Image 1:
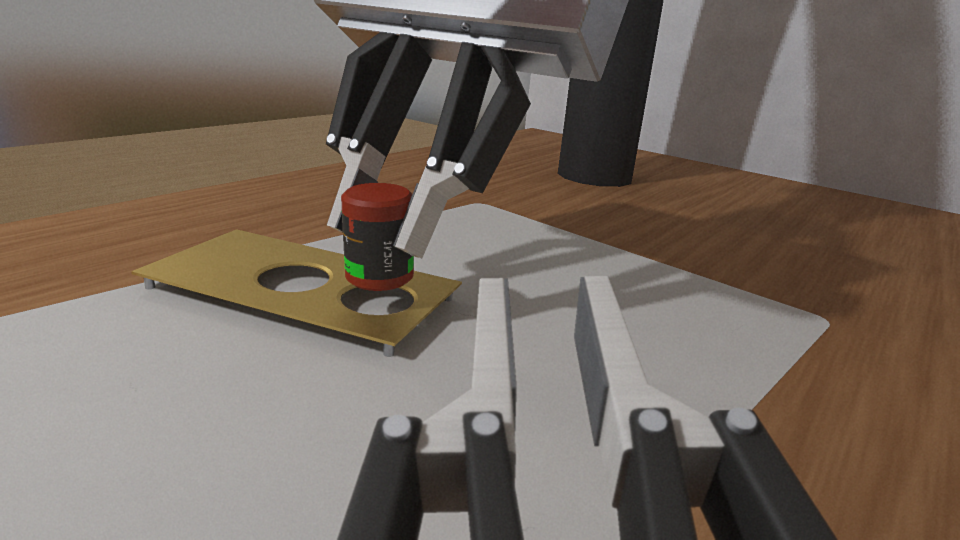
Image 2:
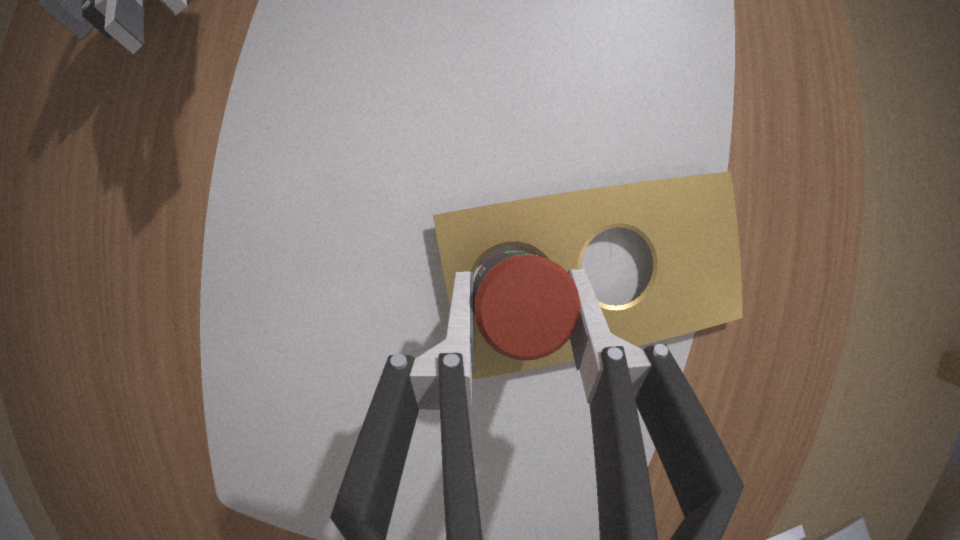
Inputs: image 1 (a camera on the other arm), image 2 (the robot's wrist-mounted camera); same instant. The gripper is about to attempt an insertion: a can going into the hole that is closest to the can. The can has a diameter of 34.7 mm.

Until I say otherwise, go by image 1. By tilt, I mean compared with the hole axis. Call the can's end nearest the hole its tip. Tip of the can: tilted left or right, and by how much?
Right by 3°
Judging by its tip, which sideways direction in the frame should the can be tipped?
Left
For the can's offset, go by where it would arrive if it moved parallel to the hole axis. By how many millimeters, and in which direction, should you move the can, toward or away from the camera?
1.1 mm away from the camera
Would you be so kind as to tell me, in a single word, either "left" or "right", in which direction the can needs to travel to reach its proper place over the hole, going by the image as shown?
left
